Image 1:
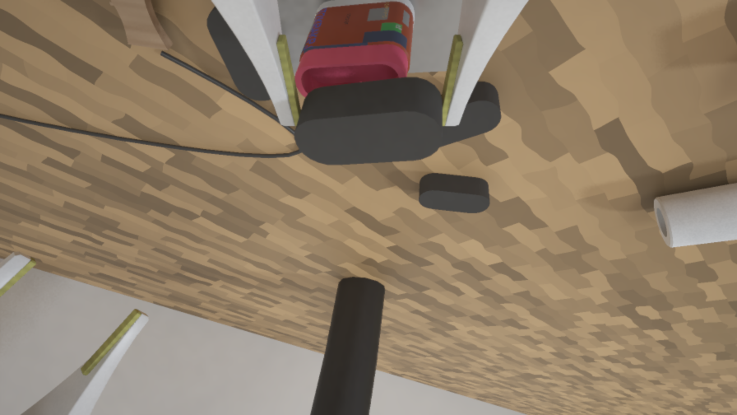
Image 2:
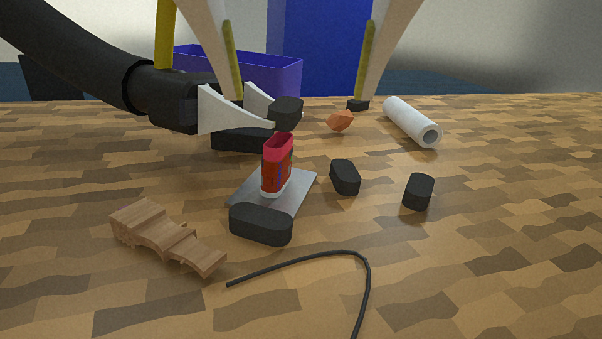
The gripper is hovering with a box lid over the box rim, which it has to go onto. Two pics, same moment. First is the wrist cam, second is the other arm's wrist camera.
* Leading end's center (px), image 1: (371, 107)
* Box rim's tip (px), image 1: (349, 83)
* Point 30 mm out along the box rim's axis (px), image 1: (333, 153)
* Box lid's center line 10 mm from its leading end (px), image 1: (367, 132)
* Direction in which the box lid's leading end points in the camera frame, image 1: [0.11, -0.85, 0.52]
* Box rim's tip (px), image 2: (278, 139)
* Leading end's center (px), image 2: (284, 121)
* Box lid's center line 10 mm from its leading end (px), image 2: (286, 108)
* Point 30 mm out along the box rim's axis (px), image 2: (281, 98)
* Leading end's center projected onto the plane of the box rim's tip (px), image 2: (283, 136)
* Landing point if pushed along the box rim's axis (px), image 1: (375, 84)
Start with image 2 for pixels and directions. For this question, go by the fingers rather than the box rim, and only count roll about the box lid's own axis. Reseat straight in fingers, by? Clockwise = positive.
+13°
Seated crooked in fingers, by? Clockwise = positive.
-13°
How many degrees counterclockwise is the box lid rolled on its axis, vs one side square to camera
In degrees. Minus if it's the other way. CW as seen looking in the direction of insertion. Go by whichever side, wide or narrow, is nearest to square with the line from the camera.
-13
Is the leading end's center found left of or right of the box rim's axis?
Right
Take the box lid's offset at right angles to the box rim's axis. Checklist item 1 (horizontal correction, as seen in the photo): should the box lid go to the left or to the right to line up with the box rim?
Left
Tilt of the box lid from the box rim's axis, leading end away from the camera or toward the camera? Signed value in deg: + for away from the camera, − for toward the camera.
1
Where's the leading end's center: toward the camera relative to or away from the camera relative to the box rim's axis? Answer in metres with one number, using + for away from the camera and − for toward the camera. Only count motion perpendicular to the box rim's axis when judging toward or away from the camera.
0.0074
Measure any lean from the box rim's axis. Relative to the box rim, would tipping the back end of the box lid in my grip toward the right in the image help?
No
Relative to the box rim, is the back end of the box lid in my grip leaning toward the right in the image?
Yes
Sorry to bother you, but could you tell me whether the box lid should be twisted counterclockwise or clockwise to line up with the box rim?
Clockwise
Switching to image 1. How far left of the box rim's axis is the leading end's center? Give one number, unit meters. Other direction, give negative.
-0.0080
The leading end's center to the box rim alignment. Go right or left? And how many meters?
Left, 0.0080 m
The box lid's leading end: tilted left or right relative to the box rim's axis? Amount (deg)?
Left, 1°
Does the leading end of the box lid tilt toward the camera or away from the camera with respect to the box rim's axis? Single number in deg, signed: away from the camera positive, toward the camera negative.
-2
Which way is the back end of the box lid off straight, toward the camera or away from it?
Away from the camera, by 2°.
